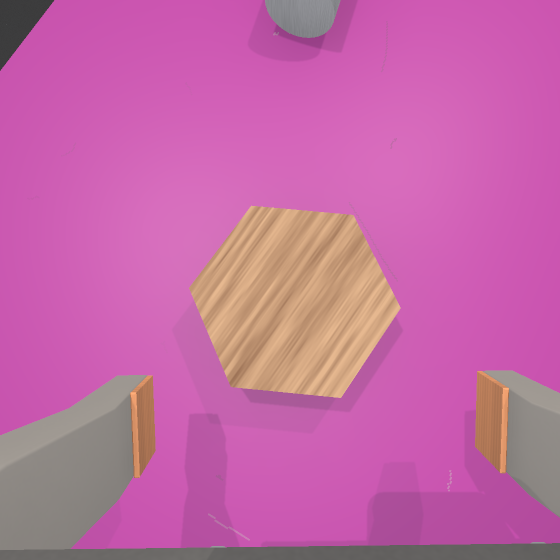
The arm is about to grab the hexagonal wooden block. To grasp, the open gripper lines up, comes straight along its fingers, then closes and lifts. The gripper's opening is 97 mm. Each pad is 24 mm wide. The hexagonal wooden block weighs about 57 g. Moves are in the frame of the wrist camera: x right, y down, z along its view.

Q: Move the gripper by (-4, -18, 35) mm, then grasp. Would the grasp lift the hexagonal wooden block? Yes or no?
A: Yes

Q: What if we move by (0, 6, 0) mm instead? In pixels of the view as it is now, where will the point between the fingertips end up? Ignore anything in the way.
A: (315, 430)

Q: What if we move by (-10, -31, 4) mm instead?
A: (283, 307)

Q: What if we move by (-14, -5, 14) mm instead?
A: (270, 384)
